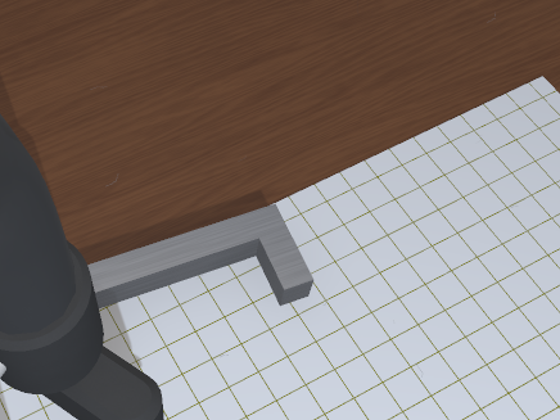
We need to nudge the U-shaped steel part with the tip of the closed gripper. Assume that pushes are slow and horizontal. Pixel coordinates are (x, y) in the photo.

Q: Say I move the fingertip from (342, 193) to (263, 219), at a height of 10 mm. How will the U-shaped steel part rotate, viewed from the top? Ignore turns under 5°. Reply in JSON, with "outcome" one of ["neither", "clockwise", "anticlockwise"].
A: {"outcome": "neither"}
